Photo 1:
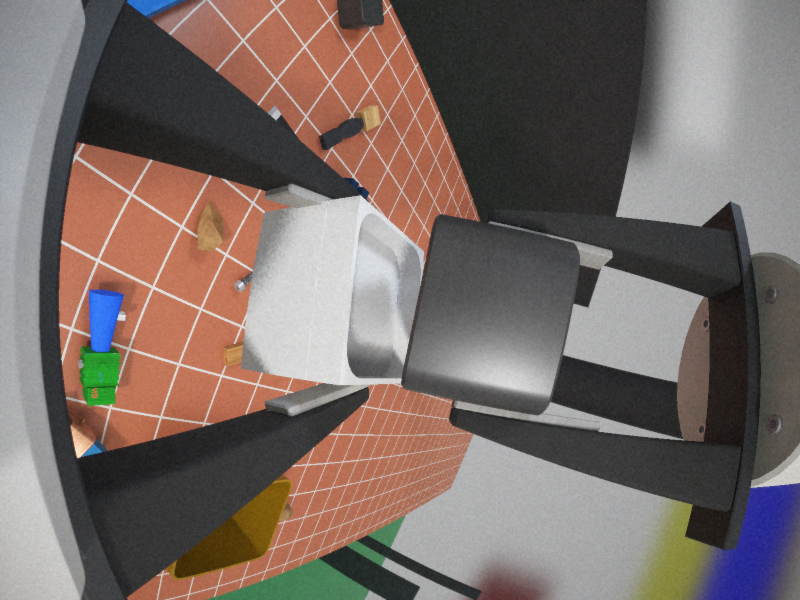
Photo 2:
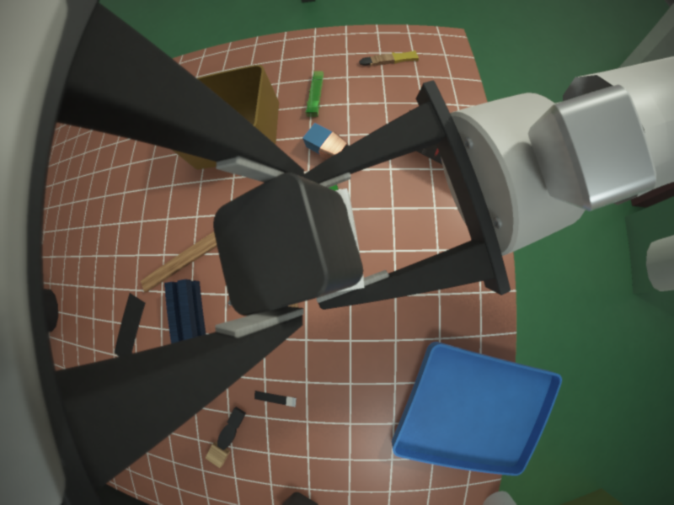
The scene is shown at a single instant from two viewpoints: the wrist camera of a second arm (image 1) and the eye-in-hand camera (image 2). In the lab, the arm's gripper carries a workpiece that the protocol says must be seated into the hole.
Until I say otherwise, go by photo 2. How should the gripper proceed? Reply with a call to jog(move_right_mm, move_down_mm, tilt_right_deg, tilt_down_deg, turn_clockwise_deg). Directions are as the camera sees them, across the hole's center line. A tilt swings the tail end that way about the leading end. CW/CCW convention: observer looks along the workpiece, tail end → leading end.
jog(-2.9, 0.6, 19, 5, 9)

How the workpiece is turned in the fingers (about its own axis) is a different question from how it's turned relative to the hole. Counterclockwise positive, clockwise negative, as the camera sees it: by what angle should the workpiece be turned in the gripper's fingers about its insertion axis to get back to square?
-18°

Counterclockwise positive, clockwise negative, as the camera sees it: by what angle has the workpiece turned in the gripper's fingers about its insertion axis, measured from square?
18°
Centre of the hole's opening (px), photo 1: (391, 303)
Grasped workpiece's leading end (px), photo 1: (423, 301)
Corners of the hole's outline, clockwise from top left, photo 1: (362, 203), (422, 254), (413, 378), (343, 378)
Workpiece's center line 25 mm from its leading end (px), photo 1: (530, 323)
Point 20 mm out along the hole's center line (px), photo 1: (472, 304)
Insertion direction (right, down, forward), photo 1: [-0.91, 0.00, 0.41]
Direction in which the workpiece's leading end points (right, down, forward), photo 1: [-0.97, -0.20, 0.13]
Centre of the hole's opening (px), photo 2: (306, 247)
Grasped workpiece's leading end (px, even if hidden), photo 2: (309, 247)
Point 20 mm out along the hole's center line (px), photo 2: (295, 252)
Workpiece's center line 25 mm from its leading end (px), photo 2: (268, 247)
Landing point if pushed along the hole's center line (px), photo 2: (313, 245)
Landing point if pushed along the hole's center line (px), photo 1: (386, 301)

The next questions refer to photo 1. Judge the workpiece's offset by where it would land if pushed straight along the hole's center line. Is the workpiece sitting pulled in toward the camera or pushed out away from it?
Pulled in toward the camera, 3 mm.

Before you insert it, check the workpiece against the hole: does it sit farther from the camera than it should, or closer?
Closer

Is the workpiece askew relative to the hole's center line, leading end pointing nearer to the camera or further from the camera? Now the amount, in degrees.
Nearer, 17°

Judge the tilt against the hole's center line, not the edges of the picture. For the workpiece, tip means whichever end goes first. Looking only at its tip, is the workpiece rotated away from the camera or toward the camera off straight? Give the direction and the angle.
Toward the camera, 17°
